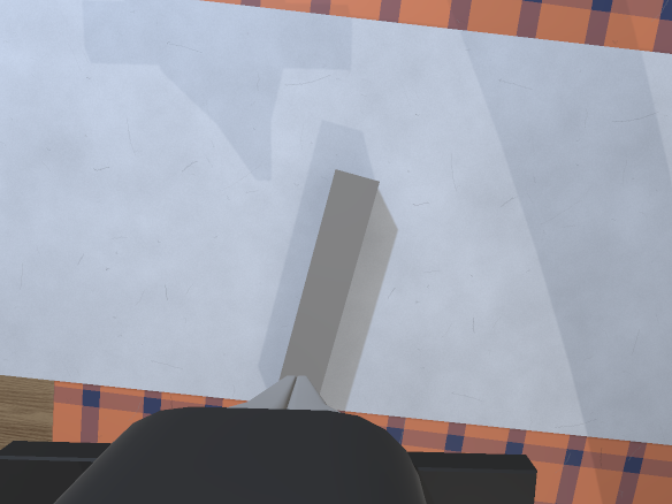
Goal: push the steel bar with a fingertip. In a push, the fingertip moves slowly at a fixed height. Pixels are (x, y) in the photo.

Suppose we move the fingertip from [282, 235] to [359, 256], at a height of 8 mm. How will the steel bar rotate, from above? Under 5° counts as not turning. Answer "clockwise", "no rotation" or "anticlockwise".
clockwise
